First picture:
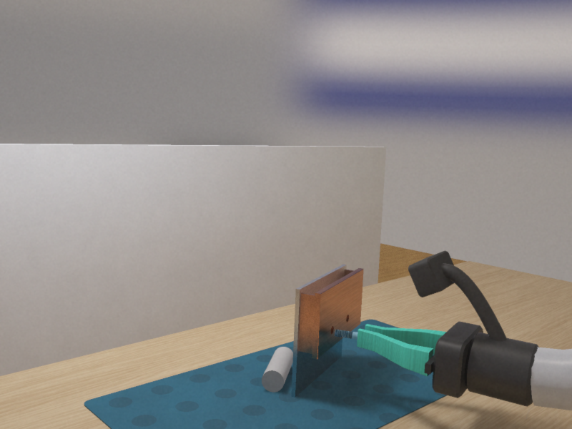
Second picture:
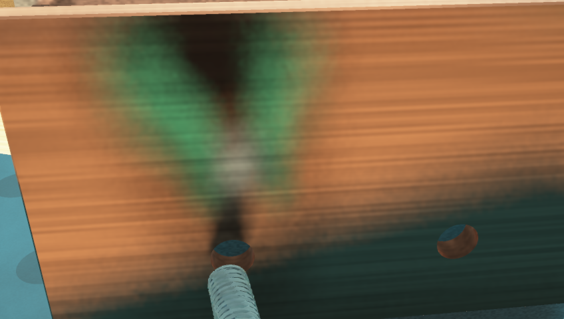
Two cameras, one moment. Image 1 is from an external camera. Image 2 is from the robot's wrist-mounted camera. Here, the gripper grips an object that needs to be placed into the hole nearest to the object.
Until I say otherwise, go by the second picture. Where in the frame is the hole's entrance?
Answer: [232, 258]
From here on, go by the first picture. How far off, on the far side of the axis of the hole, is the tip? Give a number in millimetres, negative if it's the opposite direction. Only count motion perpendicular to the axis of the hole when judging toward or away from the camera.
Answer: -0.6
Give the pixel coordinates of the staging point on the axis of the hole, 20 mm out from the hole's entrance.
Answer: [349, 333]
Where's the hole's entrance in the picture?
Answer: [332, 330]
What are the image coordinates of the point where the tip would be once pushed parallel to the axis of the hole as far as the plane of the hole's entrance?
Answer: [331, 332]
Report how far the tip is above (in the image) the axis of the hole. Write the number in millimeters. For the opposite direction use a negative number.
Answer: -2.1
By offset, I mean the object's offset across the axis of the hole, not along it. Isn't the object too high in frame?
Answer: No
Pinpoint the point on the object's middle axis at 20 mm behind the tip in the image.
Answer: [353, 335]
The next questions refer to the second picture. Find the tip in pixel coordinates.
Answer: [227, 279]
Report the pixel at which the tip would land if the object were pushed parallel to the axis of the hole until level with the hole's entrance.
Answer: [226, 265]
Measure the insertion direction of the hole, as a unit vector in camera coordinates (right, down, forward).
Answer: [-0.12, -0.47, 0.87]
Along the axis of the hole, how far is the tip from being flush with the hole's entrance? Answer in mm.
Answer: 4.4 mm
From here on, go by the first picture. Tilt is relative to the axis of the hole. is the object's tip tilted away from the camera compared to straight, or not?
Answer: no
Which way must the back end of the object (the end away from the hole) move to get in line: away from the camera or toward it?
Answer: Toward it
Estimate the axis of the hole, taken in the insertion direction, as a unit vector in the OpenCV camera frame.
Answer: [-0.89, -0.10, 0.44]
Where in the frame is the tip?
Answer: [335, 332]
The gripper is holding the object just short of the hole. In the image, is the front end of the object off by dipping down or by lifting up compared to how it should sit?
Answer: down
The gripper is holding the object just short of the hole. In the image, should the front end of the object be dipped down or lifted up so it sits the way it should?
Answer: up
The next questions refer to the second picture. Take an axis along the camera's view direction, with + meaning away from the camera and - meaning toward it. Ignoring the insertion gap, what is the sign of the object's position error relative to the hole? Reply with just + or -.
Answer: +
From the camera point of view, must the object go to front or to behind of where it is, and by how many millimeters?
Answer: To front, 1.8 mm
